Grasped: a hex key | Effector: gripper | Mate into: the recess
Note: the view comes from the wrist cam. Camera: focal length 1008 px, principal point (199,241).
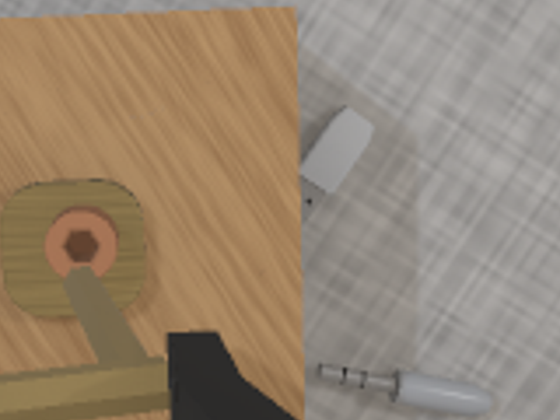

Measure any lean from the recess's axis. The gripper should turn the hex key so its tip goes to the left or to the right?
So the tip goes to the right.

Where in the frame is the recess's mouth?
(80,247)

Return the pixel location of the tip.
(81,282)

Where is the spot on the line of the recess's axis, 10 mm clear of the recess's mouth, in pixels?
(78,255)

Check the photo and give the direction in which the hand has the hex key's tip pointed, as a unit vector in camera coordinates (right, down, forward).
[-0.24, -0.18, 0.95]

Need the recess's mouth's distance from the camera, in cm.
26.6 cm

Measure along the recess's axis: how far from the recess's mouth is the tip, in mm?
Can't tell exactly from nearly end-on: about 34 to 62 mm. A look from the side would help.

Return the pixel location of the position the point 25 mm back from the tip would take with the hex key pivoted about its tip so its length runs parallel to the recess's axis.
(72,313)

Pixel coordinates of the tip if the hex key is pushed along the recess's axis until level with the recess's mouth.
(91,244)

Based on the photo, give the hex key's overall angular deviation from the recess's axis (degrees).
11
